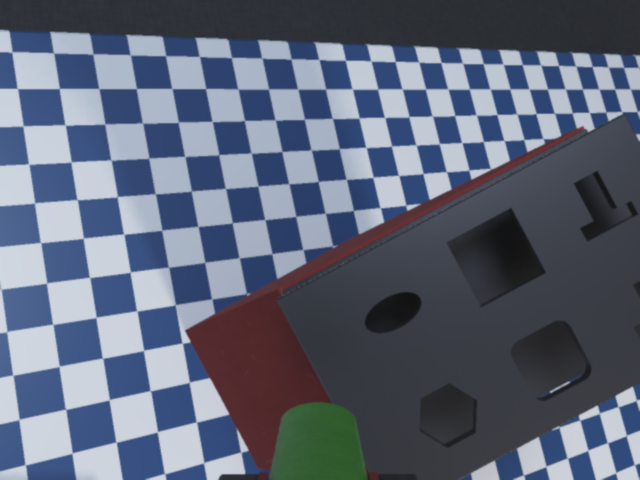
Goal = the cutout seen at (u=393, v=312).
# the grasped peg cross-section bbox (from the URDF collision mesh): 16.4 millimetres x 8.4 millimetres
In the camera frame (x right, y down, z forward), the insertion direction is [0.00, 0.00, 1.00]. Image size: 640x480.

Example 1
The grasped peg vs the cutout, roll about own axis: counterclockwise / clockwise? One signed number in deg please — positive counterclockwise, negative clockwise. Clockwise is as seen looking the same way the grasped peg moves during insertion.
-28

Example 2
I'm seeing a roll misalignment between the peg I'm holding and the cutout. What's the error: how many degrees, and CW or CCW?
28° CW

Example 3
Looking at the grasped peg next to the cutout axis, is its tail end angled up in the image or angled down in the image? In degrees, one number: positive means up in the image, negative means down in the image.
0

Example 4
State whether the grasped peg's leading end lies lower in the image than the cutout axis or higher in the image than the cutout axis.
Lower

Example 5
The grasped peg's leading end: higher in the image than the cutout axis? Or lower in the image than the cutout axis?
Lower
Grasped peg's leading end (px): [318, 421]
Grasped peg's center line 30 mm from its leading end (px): [318, 467]
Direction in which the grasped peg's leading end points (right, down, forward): [0.00, 0.00, 1.00]
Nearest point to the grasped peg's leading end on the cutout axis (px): [413, 332]
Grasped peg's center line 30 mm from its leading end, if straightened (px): [318, 467]
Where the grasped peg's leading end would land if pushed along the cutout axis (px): [318, 382]
